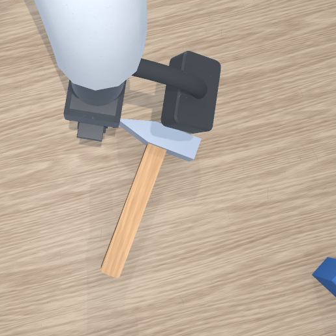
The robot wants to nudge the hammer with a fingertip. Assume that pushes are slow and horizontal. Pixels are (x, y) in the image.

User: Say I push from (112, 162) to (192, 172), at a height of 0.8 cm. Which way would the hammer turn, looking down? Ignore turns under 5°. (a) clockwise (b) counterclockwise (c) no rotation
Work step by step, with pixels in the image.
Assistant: In the image, it goes mostly right.
The center of mass is at (160, 145).
The push's line passes below the center of mass.
Pushing right, below the center of mass, turns it counterclockwise.
Answer: b
